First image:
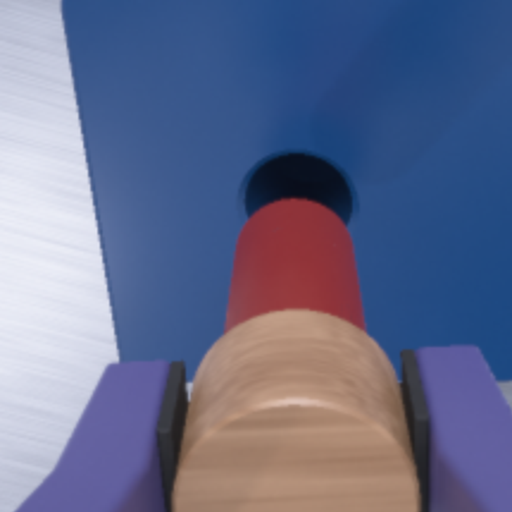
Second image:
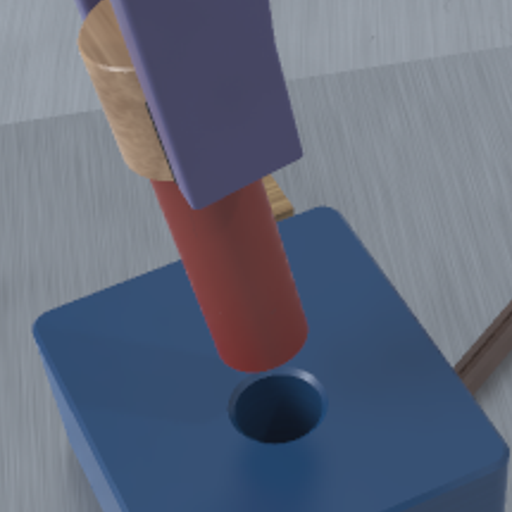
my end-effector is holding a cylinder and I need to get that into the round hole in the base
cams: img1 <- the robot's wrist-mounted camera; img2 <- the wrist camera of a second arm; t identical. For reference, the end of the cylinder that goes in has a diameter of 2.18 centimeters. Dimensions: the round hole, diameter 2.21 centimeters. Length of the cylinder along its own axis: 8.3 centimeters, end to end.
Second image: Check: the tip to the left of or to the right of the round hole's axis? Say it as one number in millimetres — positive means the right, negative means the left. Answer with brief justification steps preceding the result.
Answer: Tip at (262, 337), round hole at (277, 404)
Gap along the axis ≈ 23.4 mm
Pushed straight in, it lands at (271, 403)
Its miss has a component of 5.9 px to the left
Scale that way ≈ 4.05 px/mm
Offset = 5.9 / 4.05 = 1.5 mm
Answer: -1.5
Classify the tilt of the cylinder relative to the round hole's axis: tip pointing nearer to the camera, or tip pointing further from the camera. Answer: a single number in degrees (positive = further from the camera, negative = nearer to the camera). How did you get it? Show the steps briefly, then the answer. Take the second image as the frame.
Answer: If it were straight, the cylinder would be seen about 44° from end-on
It's seen about 47° from end-on
Its rear end leans 47 - 44 = 3° further from the camera, so its tip points nearer to the camera
Answer: -3
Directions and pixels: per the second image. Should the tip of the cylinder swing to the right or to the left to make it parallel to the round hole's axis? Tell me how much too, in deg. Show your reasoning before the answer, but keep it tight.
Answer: Tip at (262, 337)
30 mm back along its center line: (227, 239)
If it were straight, that would be at (248, 239)
The difference has a component of 20.9 px to the left
At about 4.66 px/mm, that's 20.9 / 4.66 = 4.5 mm
Its rear end leans asin(4.5 / 30) = 9° that way, so its tip points to the right
Answer: 9° left
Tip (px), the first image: (294, 256)
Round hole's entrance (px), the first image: (298, 207)
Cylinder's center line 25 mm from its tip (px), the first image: (295, 310)
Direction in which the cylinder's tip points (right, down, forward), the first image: [-0.04, -0.41, 0.91]
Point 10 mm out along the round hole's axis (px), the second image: (274, 377)
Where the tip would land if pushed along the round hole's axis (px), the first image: (303, 201)
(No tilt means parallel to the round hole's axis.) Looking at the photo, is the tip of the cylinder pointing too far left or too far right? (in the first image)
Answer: It's pointing too far left.
